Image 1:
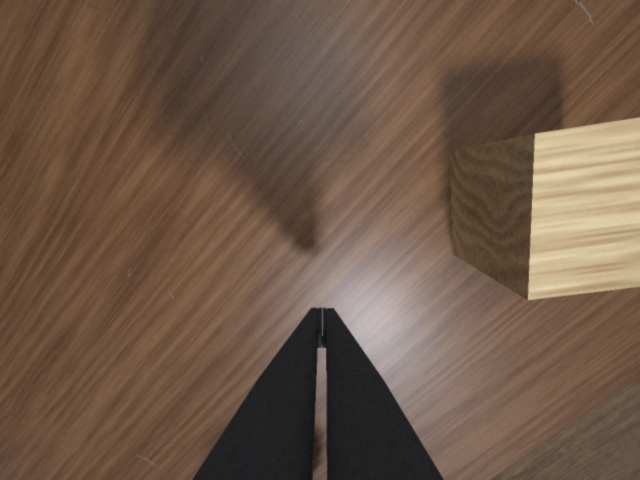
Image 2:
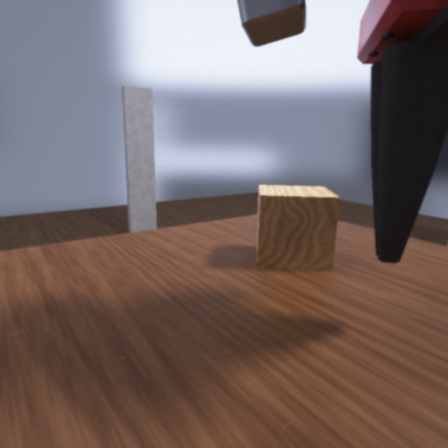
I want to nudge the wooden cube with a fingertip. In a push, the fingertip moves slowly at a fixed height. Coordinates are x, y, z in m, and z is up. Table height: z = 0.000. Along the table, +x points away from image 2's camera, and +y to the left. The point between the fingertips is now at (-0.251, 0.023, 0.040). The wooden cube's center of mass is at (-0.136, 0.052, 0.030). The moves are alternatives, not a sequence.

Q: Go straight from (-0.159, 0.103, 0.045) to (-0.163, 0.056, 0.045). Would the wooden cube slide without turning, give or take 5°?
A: No.

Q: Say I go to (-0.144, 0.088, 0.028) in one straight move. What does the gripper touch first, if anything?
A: The wooden cube

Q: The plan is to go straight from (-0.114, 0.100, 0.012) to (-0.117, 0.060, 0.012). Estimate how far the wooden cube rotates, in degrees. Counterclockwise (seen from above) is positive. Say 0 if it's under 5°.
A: -19
